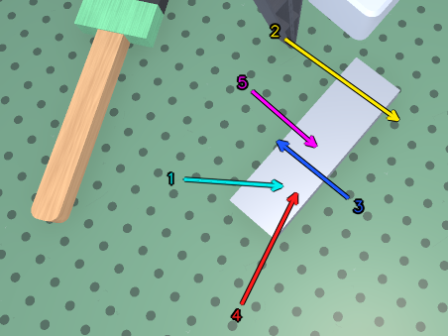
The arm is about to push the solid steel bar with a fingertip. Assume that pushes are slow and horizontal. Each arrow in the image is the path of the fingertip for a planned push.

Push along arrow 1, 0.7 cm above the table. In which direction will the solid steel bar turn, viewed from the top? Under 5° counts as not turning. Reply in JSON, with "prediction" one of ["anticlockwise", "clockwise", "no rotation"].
{"prediction": "anticlockwise"}

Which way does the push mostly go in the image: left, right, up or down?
right
